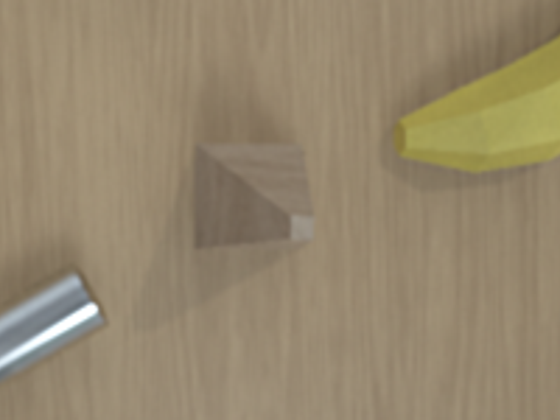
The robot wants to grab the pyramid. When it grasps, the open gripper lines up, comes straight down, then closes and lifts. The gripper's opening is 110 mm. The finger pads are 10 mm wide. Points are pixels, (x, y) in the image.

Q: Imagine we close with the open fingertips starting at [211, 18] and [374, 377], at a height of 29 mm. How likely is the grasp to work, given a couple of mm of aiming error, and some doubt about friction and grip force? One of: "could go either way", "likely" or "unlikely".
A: could go either way
